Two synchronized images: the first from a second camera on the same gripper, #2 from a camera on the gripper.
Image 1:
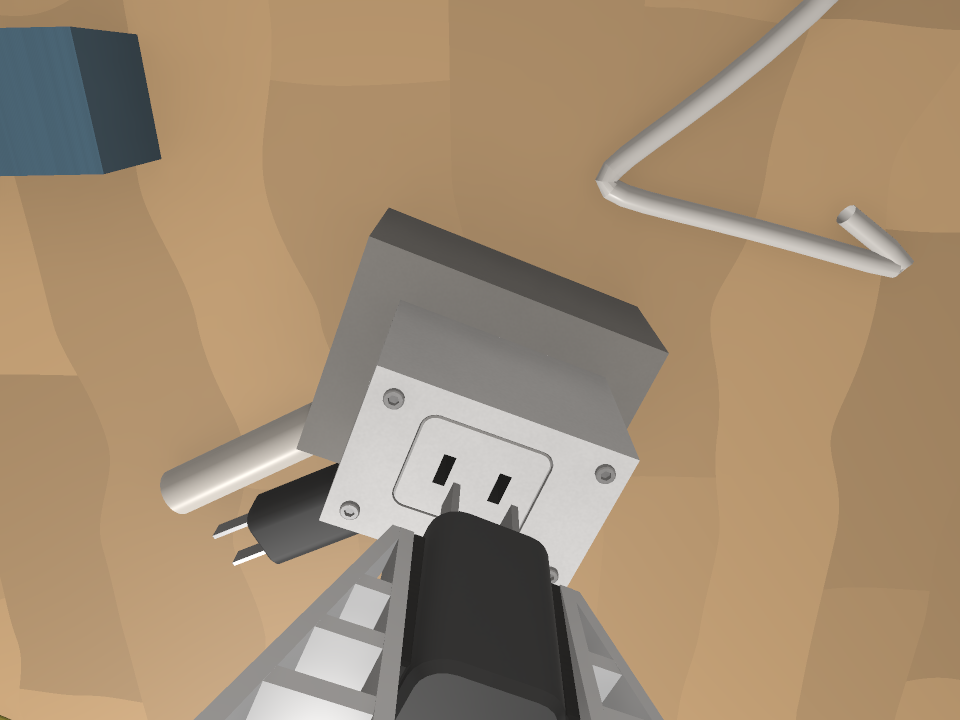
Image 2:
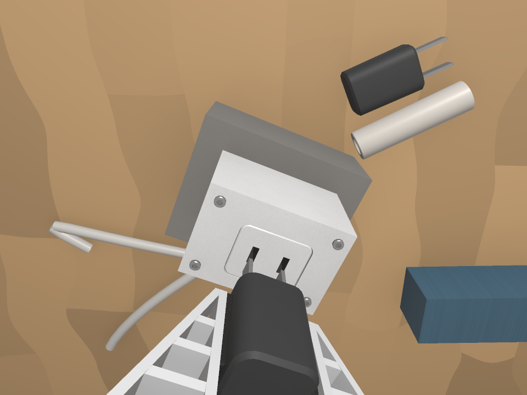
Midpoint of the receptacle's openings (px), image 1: [471, 479]
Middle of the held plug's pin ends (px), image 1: [479, 505]
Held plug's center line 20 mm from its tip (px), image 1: [477, 572]
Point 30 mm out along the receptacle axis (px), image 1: [469, 575]
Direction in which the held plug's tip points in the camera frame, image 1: [0.02, -0.39, 0.92]
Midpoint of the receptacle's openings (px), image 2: [267, 260]
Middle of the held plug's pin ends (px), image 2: [263, 270]
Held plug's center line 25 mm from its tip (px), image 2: [265, 317]
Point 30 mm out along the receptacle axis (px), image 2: [269, 312]
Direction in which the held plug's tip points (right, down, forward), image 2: [-0.02, -0.39, 0.92]
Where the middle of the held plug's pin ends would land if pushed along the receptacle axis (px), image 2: [263, 258]
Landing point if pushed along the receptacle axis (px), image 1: [479, 483]
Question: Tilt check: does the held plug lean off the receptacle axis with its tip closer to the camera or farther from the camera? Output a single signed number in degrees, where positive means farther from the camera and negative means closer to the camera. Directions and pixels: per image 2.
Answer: 0
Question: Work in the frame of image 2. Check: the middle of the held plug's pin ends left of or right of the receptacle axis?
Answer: Left
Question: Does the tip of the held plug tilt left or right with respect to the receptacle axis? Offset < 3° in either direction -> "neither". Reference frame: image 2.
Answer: neither
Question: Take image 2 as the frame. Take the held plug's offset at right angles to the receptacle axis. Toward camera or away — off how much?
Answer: 1 mm toward the camera.
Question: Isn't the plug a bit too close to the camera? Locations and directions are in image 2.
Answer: Yes
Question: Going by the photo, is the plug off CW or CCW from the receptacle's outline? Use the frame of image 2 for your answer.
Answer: It's off 2° CW.
